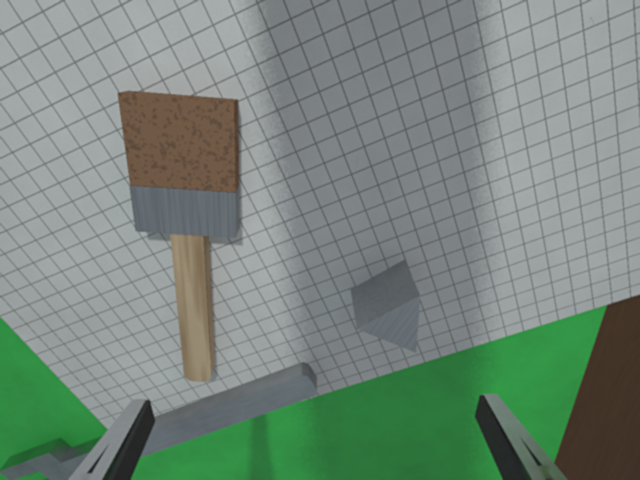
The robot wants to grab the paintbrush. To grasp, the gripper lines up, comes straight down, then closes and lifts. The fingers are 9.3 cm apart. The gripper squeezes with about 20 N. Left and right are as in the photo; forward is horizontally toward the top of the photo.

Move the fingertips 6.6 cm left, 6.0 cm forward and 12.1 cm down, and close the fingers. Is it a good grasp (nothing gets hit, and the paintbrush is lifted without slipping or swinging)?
Yes
